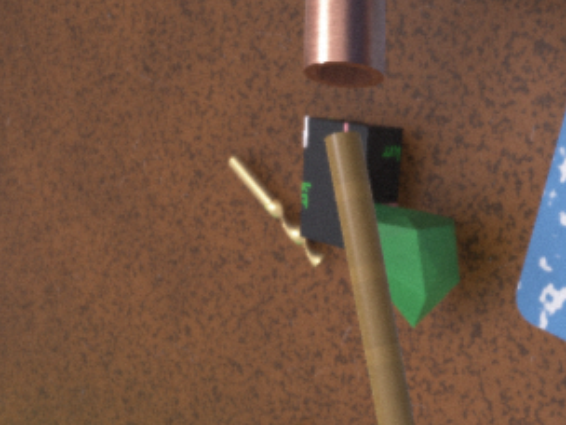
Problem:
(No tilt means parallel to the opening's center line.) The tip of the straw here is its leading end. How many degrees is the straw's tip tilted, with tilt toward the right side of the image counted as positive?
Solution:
-12°
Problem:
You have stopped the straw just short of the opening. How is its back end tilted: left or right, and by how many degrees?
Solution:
Right, 12°
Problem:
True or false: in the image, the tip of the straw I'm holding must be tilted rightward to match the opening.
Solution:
True
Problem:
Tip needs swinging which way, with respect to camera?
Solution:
Toward the camera.
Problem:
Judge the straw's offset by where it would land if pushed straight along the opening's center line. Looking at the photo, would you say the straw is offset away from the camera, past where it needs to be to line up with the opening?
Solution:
No
